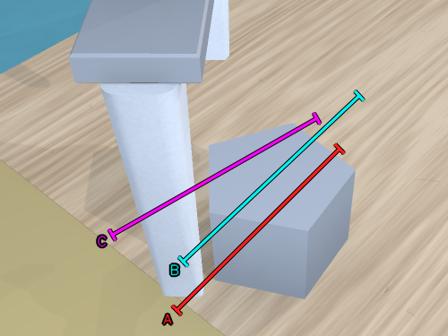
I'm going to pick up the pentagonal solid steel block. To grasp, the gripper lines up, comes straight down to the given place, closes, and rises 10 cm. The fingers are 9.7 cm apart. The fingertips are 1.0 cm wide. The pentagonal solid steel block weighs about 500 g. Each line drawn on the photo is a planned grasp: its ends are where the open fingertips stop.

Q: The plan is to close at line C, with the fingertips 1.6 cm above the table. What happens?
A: It slips out as the fingers close.
